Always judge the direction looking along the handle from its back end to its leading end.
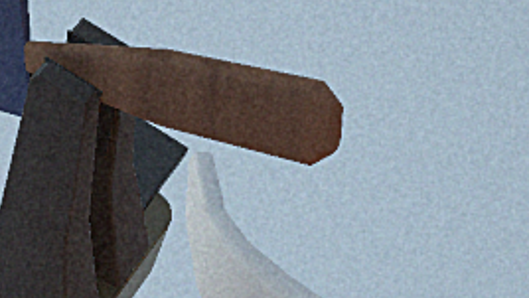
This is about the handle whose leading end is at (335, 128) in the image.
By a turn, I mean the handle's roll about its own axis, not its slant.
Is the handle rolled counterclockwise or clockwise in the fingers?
Counterclockwise
